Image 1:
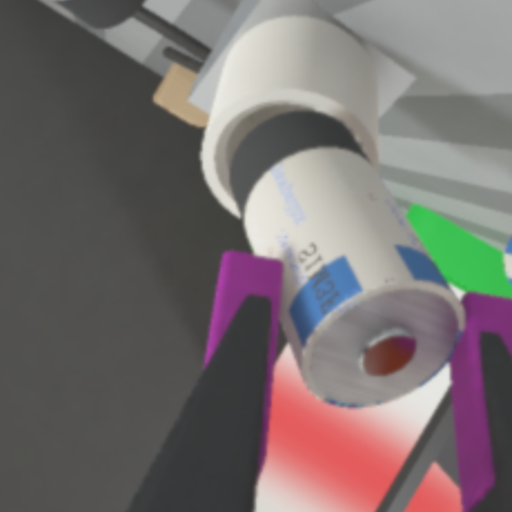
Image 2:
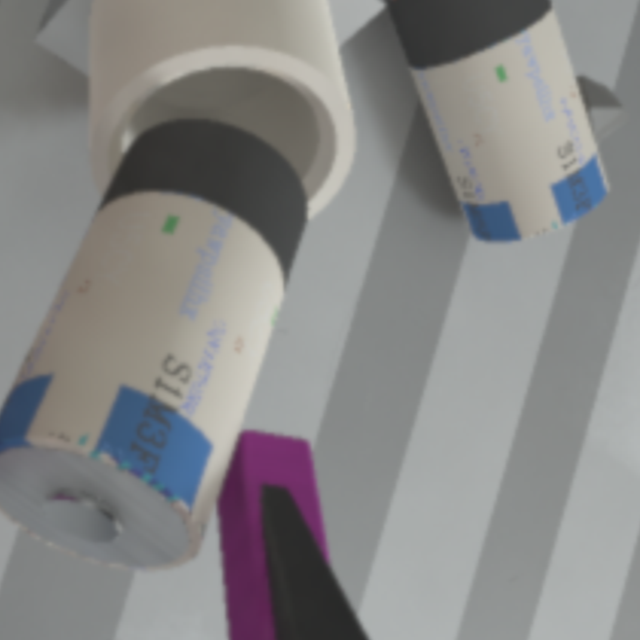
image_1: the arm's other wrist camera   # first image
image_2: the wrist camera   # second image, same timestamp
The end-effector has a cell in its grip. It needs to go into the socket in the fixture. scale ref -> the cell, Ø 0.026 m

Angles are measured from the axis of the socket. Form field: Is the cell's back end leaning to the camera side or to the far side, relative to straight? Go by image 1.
The back end leans 5° to the camera side.
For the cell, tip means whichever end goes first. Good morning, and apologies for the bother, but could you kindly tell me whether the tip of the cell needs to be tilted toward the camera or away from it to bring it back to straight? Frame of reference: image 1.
Toward
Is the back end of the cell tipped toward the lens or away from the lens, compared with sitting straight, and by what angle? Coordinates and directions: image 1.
Toward the lens, 5°
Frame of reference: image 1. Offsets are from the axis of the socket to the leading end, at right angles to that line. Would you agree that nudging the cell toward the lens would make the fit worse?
Yes
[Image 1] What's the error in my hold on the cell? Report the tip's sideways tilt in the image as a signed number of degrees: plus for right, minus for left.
-19°
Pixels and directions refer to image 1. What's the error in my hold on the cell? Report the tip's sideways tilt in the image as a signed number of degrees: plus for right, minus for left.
-19°
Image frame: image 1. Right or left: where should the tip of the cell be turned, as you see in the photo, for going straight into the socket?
right
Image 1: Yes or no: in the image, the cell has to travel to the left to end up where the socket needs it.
Yes
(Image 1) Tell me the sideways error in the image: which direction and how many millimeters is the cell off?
Right, 0.9 mm
